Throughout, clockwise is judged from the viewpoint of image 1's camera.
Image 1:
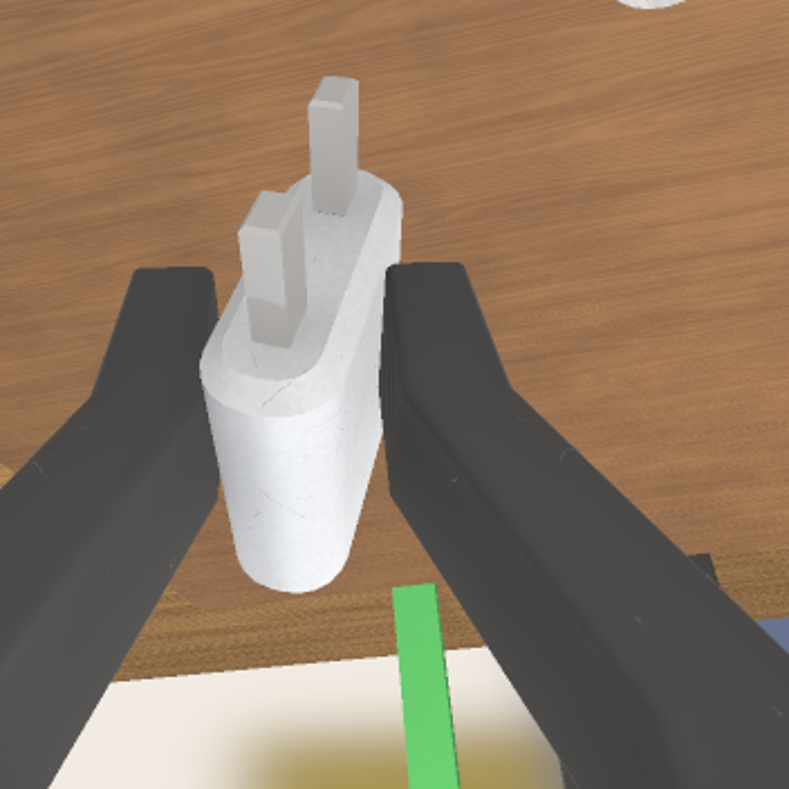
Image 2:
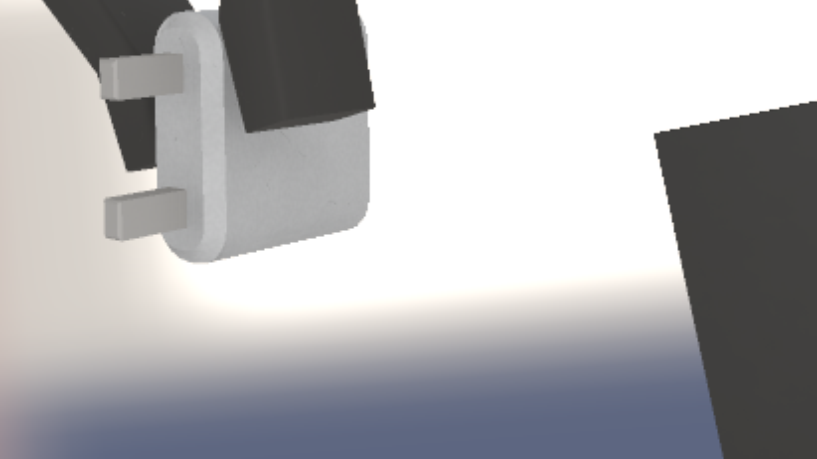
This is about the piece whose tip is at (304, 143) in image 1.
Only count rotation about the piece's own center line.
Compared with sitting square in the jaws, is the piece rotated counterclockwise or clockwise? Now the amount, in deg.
clockwise, 18°

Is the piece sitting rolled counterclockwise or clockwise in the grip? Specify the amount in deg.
clockwise, 18°
